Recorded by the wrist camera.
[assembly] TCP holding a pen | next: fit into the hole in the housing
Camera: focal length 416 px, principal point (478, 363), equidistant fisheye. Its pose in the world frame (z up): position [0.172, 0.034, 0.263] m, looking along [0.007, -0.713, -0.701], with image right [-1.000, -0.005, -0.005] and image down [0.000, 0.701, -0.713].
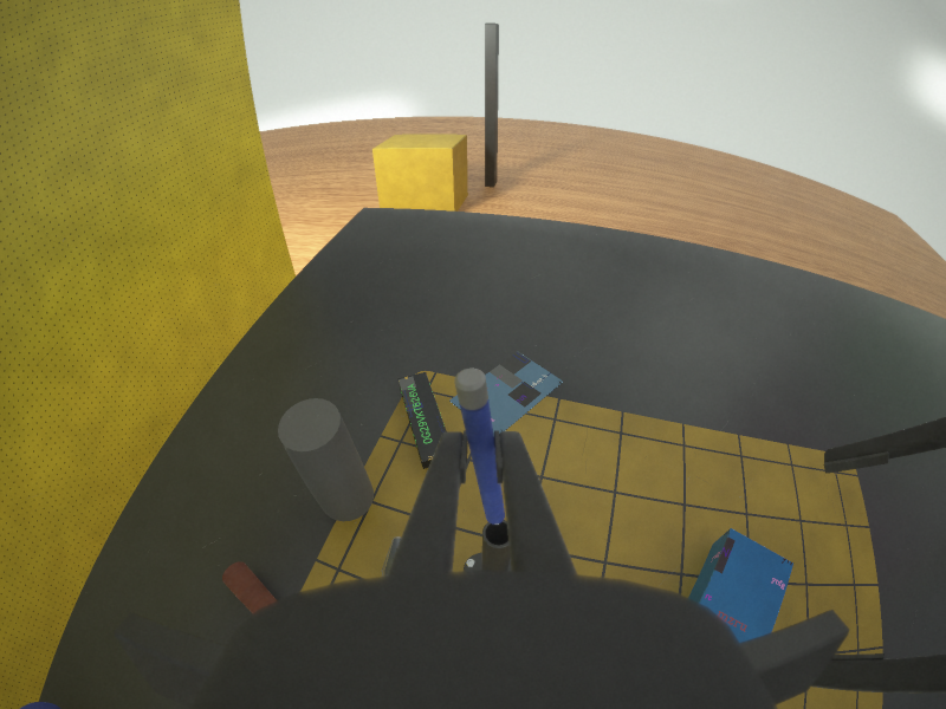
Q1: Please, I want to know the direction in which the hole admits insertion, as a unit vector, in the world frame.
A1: [0.00, 0.00, -1.00]

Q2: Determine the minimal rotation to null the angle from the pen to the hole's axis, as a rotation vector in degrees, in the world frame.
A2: [0, -6, 0]

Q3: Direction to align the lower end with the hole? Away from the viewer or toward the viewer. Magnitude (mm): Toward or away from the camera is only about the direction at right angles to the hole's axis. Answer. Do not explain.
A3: 0.5 mm toward

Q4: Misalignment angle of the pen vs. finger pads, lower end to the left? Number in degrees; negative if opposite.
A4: -6

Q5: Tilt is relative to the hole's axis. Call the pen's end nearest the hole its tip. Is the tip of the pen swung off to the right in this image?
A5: Yes.

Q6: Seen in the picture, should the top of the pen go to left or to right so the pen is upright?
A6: right

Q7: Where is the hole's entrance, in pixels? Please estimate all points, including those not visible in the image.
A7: (498, 533)

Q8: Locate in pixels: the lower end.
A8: (497, 524)

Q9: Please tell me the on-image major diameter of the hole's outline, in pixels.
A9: 26

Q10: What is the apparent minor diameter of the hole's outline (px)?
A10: 24

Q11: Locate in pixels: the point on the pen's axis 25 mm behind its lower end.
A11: (492, 500)

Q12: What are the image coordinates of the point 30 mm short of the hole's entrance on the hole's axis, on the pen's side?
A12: (501, 505)

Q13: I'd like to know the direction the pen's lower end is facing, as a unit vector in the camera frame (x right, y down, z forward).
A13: [0.11, 0.71, 0.70]

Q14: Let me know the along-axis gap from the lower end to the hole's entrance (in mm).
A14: 9.0

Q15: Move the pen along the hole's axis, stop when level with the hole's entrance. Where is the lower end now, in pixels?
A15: (496, 532)

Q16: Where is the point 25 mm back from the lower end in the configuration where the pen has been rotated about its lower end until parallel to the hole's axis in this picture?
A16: (499, 500)

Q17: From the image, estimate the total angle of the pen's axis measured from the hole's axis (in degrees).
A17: 6

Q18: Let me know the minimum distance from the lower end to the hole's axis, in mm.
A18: 1.1
